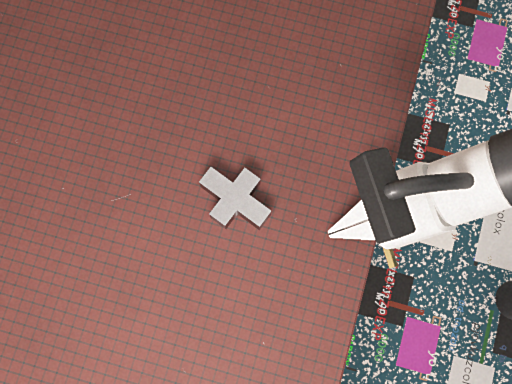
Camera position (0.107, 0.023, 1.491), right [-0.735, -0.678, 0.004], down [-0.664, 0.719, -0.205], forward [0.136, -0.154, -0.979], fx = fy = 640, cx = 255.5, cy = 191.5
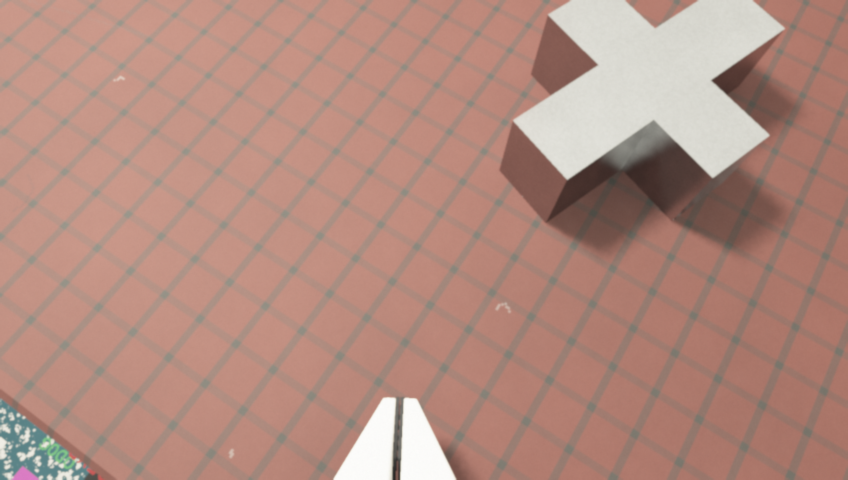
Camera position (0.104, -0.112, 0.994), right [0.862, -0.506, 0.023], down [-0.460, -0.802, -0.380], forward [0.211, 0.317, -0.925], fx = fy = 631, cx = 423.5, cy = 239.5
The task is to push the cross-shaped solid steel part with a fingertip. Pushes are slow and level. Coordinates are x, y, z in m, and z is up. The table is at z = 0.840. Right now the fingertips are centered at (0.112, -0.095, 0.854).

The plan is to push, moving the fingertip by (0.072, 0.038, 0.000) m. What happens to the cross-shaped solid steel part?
It slides, and turns clockwise by about 5° (seen from above).

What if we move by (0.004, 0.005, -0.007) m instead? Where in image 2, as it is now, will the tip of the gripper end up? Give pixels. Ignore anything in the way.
(405, 382)

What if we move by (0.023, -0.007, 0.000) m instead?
(507, 379)

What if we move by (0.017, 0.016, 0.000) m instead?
(429, 309)
